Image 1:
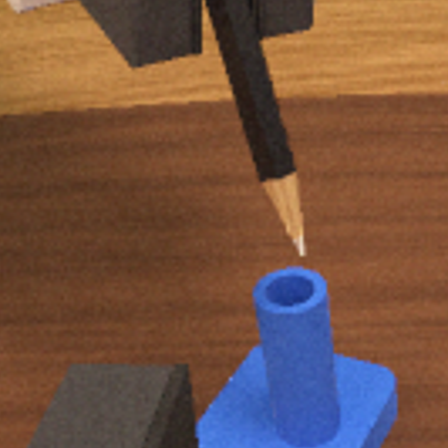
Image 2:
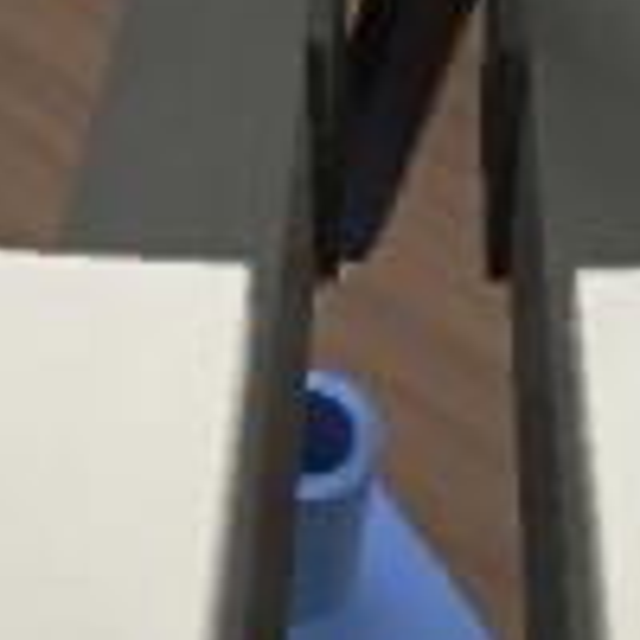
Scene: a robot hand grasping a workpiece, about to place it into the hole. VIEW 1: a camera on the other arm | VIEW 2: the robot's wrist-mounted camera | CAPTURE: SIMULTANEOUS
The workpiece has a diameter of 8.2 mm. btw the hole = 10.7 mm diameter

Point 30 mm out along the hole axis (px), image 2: (318,285)
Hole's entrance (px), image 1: (289,290)
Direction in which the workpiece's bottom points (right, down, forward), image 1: [0.20, 0.81, 0.55]
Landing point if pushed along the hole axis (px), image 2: (311,366)
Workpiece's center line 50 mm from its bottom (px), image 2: (402,51)
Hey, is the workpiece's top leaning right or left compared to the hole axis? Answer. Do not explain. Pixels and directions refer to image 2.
Right
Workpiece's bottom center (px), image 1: (303,255)
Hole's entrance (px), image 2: (306,433)
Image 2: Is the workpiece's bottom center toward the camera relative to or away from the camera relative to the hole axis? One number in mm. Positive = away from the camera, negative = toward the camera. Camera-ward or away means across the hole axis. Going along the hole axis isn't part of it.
8.4
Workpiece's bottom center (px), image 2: (316,300)
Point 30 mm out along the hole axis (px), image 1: (274,168)
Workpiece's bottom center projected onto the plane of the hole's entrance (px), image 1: (309,310)
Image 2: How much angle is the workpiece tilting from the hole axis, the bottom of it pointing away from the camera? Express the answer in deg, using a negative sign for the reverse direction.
10
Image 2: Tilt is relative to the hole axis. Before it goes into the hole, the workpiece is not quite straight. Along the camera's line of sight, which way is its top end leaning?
Toward the camera
